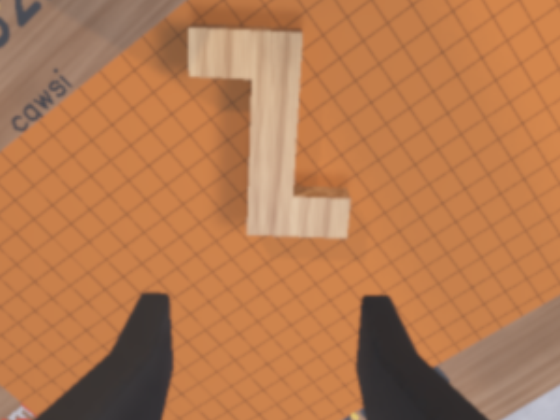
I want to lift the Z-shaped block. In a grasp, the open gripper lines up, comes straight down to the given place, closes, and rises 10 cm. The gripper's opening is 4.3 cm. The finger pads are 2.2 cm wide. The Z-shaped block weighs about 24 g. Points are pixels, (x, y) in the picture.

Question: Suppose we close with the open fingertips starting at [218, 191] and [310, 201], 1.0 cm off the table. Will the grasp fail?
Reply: Yes.
